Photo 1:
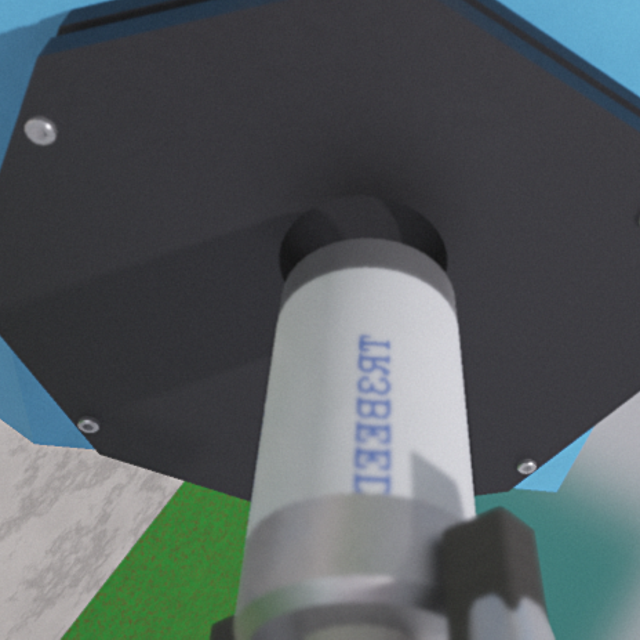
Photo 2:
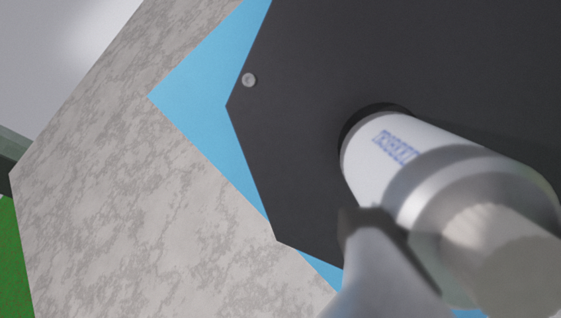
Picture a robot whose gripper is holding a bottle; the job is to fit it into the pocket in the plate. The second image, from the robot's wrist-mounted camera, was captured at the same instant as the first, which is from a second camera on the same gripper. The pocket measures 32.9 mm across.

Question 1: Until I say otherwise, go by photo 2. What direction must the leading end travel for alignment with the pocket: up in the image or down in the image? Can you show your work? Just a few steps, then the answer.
Leading end at (383, 155), pocket at (381, 146)
Gap along the axis ≈ 11.5 mm
Pushed straight in, it lands at (375, 147)
Its miss has a component of 1.7 px down in the image
Scale that way ≈ 2.59 px/mm
Offset = 1.7 / 2.59 = 0.7 mm
=> Up
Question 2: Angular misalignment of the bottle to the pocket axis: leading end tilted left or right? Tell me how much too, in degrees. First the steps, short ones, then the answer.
Leading end at (383, 155)
50 mm back along its center line: (448, 213)
If it were straight, that would be at (448, 212)
The difference has a component of 0.3 px right
At about 4.63 px/mm, that's 0.3 / 4.63 = 0.1 mm
Its tail end leans asin(0.1 / 50) = 0° that way
=> 0°
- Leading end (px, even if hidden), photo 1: (368, 298)
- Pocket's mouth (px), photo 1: (363, 265)
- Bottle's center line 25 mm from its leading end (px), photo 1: (365, 406)
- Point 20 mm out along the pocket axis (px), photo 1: (361, 339)
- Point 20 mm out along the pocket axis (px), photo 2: (397, 159)
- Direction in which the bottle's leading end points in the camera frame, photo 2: [0.00, -0.26, 0.96]
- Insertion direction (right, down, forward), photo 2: [0.00, -0.26, 0.97]
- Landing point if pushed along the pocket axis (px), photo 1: (369, 257)
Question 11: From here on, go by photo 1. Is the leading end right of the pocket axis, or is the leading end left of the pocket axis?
Right
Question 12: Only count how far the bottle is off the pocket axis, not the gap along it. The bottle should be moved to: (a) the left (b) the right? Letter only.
a
